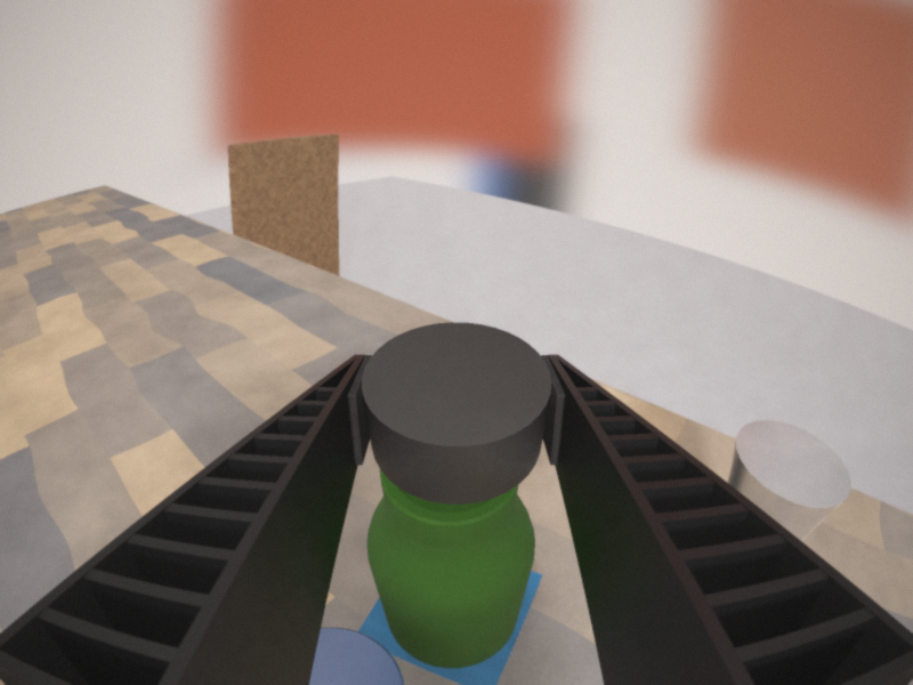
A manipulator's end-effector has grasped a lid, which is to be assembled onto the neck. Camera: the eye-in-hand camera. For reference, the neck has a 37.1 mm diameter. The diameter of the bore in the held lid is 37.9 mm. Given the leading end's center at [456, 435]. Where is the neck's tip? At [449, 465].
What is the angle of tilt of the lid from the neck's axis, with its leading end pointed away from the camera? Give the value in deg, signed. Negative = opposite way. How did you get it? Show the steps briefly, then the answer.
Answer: If it were straight, the lid would be seen about 43° from end-on
It's seen about 43° from end-on
Its rear end leans 43 - 43 = 0°
Answer: 0
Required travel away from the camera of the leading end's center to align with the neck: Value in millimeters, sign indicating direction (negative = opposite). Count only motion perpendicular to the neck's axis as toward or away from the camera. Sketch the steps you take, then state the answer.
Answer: Leading end at [456, 435], neck at [449, 465]
Gap along the axis ≈ 14.1 mm
Pushed straight on, it lands at [456, 472]
Its miss has a component of 7.0 px nearer to the camera
Scale that way ≈ 2.96 px/mm
Offset = 7.0 / 2.96 = 2.4 mm
Answer: 2.4
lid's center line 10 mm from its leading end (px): [456, 405]
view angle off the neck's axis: 39°
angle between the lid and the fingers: 74°
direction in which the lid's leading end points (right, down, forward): [0.00, 0.81, 0.59]
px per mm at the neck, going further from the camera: 2.9
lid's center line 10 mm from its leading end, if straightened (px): [456, 405]
